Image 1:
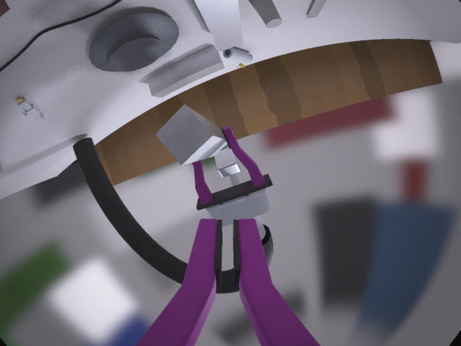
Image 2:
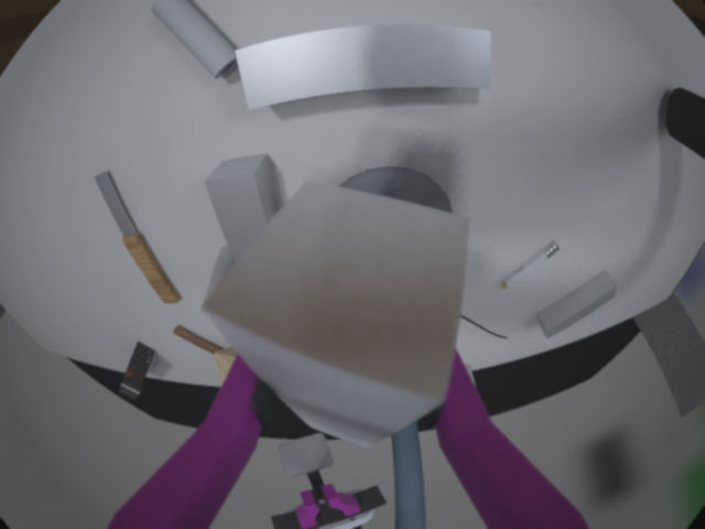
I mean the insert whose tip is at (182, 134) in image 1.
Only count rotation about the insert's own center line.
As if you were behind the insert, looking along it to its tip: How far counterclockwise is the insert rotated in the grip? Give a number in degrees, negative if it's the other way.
-21

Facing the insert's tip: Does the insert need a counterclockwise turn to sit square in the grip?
No
